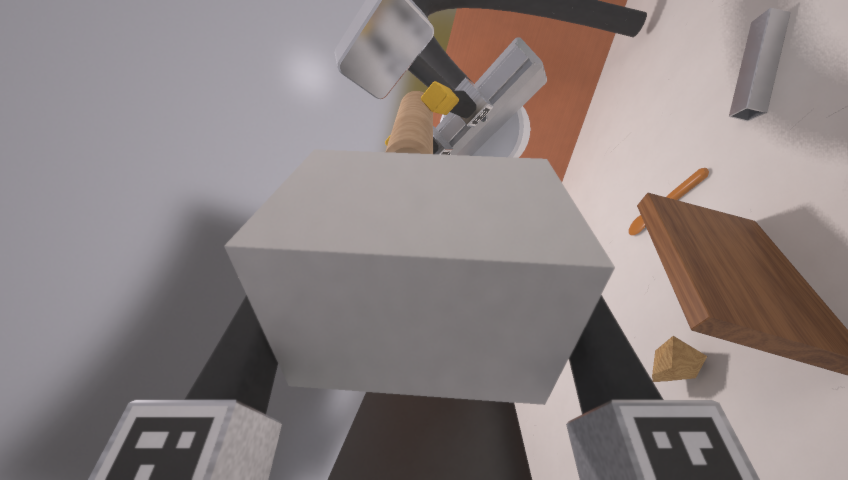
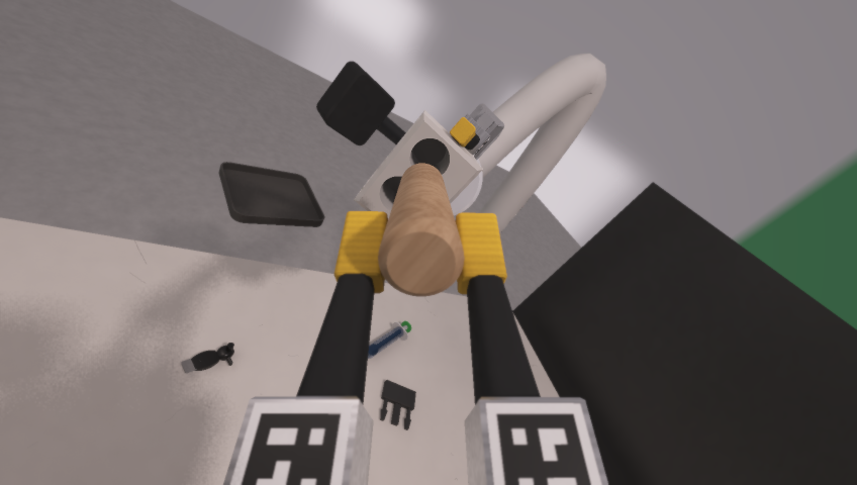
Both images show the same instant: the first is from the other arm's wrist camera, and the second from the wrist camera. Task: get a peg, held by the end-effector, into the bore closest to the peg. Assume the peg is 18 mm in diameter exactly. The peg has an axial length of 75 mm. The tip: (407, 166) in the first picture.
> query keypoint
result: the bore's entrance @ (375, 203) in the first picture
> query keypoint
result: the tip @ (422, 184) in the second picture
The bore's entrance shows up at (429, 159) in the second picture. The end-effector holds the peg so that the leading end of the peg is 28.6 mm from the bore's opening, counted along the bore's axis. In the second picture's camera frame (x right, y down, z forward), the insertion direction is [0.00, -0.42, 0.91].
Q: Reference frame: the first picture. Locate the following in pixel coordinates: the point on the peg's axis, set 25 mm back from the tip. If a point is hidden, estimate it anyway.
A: (411, 141)
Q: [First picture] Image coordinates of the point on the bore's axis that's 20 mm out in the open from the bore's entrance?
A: (387, 173)
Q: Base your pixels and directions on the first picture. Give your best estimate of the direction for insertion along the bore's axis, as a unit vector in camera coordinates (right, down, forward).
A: [-0.06, 0.60, -0.80]
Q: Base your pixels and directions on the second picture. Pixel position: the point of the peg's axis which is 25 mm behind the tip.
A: (422, 199)
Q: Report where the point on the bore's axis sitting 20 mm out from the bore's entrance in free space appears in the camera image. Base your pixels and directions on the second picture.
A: (430, 167)
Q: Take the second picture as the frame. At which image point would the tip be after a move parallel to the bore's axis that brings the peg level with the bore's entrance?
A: (423, 169)
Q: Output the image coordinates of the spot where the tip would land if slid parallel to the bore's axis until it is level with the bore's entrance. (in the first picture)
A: (397, 207)
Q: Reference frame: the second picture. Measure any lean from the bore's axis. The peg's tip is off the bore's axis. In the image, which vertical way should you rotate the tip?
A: Up
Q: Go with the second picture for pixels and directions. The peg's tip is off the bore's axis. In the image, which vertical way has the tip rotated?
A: Down
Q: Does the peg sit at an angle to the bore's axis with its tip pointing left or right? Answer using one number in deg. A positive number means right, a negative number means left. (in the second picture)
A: -1
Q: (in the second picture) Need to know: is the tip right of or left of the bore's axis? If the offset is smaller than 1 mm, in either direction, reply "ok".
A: left
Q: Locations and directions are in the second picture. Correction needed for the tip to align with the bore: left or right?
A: right
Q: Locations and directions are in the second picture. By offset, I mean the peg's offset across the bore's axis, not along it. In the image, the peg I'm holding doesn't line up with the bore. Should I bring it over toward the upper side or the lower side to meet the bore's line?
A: upper
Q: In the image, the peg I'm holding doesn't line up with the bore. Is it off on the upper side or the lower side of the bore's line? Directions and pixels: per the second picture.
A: lower
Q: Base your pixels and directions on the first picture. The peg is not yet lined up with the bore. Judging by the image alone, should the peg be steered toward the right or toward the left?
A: Toward the left
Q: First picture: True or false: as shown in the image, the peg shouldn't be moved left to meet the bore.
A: False
